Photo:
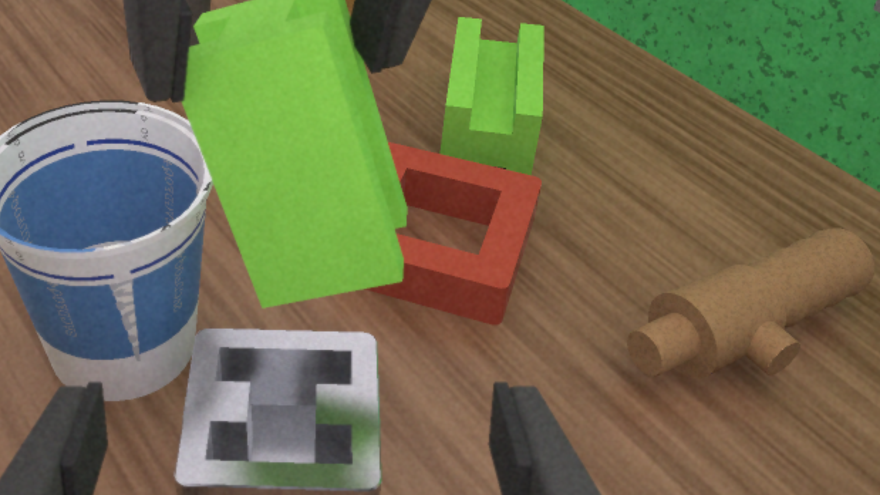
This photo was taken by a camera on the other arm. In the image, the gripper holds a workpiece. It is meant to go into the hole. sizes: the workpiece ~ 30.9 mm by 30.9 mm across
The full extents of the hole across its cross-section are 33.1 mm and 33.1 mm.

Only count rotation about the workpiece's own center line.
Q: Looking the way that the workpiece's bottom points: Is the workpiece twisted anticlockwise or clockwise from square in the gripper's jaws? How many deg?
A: clockwise, 32°
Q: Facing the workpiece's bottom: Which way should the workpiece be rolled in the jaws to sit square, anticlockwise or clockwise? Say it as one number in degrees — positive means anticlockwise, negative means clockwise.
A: -32
